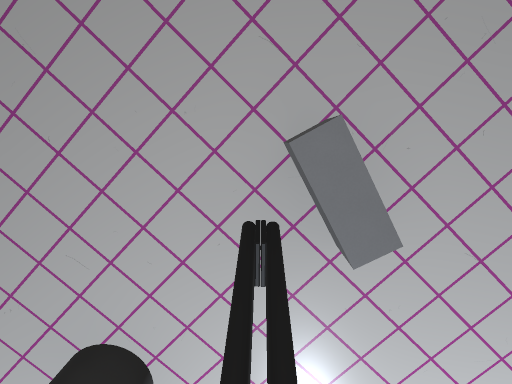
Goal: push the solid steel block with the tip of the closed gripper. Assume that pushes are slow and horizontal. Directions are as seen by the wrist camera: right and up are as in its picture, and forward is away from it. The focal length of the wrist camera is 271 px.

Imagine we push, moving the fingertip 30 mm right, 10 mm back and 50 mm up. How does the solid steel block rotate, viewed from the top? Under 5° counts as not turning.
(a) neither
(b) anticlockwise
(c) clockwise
c

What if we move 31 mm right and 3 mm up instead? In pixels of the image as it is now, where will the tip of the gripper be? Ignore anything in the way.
[329, 233]

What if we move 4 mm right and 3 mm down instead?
[269, 248]

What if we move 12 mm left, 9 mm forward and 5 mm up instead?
[236, 227]
